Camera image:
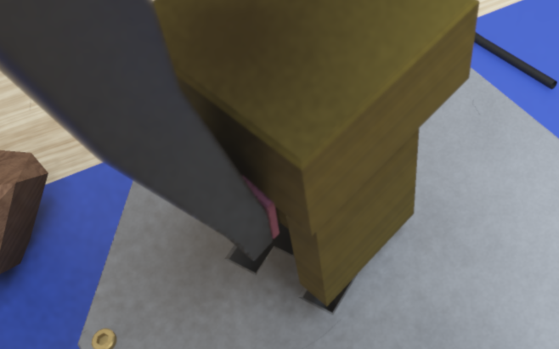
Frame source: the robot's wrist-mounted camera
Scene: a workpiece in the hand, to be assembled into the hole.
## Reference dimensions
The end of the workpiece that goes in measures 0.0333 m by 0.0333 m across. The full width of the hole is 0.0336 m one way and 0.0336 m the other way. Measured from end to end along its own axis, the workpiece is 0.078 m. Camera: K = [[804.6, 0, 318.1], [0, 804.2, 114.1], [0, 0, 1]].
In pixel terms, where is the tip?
(322, 219)

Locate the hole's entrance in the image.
(311, 232)

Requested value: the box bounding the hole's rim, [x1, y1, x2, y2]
[231, 167, 392, 305]

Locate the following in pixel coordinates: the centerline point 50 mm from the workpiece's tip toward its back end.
(307, 104)

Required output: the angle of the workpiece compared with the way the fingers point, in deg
12°

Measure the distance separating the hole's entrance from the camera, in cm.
22.1 cm

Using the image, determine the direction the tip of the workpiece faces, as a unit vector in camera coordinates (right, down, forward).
[0.07, 0.59, 0.81]

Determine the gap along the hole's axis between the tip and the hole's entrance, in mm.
11 mm

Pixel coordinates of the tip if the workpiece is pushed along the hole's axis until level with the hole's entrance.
(330, 239)

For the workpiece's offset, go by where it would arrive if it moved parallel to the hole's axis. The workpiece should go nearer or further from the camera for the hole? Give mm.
Further, 4 mm.

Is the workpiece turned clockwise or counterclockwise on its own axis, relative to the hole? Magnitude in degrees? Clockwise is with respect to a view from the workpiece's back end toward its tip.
Clockwise, 11°

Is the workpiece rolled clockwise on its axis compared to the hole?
Yes

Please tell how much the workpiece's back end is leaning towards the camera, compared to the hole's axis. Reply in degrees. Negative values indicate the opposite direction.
3

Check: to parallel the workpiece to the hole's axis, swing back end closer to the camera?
No

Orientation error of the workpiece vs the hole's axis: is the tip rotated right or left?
Left

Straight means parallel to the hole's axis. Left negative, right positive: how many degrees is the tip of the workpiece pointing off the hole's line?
-7°
